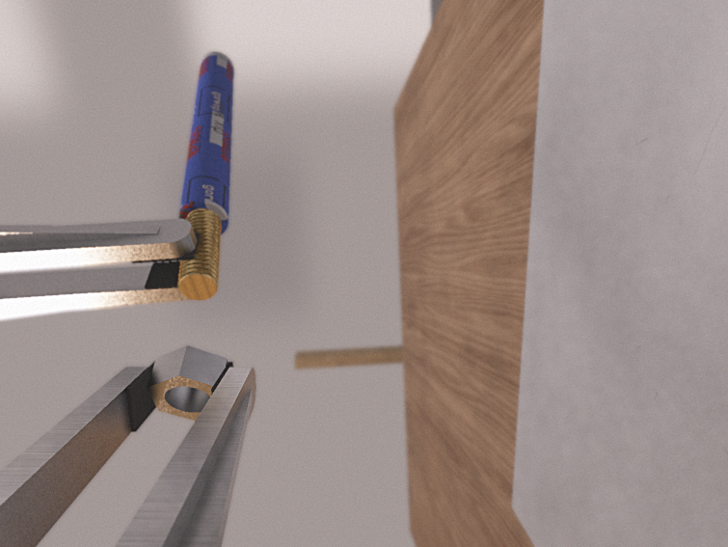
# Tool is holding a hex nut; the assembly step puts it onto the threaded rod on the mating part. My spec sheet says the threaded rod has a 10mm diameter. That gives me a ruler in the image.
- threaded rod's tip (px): (198, 287)
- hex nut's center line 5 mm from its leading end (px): (192, 386)
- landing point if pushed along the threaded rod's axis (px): (201, 302)
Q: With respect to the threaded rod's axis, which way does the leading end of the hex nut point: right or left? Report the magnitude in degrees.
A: right, 8°
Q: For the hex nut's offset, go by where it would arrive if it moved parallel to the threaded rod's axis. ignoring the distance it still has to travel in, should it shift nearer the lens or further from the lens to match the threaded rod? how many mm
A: nearer the lens, 5.0 mm
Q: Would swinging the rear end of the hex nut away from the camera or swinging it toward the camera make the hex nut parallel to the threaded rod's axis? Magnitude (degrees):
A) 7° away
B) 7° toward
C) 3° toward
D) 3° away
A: C
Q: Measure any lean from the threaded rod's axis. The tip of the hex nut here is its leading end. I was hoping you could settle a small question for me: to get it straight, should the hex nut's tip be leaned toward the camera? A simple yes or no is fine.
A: No
